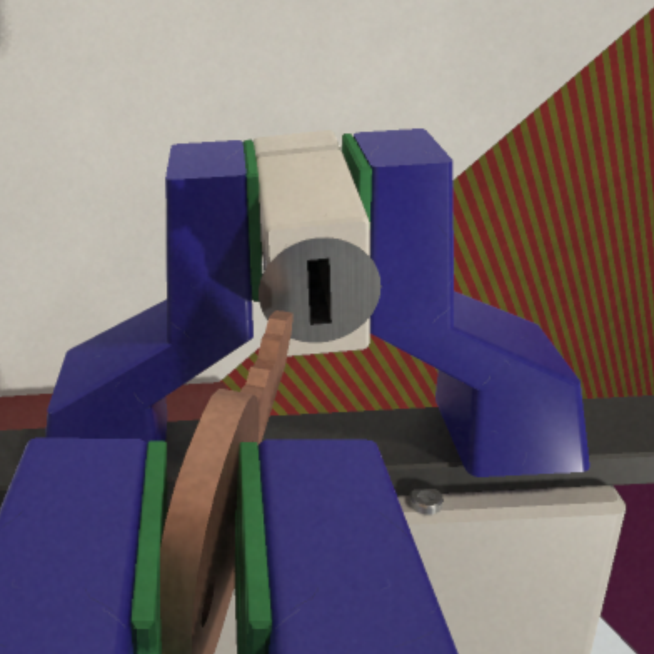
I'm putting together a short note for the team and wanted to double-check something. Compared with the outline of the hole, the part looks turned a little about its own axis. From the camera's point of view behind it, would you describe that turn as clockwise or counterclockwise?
Clockwise

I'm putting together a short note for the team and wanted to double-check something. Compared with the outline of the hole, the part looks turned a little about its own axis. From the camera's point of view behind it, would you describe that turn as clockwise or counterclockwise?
Clockwise

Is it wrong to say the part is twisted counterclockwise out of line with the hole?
Yes

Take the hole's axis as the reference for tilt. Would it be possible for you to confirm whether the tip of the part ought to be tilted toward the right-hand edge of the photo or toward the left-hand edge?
It ought to be tilted toward the left-hand edge.

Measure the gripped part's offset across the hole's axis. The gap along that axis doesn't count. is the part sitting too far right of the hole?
no

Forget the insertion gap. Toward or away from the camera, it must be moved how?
Toward the camera

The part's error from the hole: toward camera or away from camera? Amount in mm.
Away from camera, 1.3 mm.
